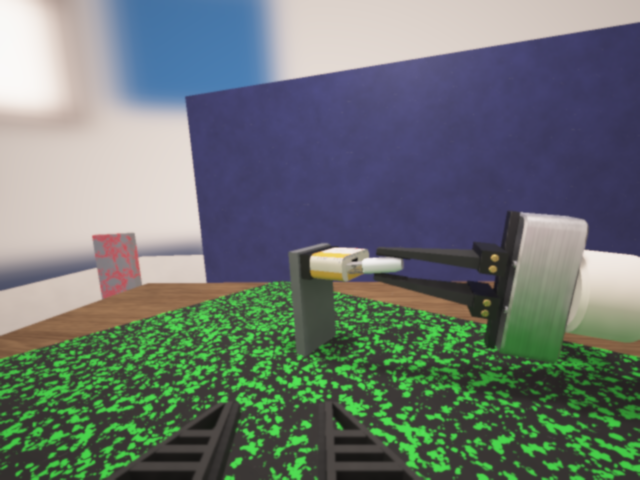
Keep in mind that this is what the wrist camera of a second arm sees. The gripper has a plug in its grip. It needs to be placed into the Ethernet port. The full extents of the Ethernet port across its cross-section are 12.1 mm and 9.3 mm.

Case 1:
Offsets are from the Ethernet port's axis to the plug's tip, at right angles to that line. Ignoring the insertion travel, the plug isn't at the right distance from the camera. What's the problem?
It's too close to the camera.

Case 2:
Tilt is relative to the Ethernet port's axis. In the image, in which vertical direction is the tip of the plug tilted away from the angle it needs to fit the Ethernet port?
Down

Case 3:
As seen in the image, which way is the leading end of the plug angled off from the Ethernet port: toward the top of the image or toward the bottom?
bottom

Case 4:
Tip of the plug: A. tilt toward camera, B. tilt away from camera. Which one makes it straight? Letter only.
B

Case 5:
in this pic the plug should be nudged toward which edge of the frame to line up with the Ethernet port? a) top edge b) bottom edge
a
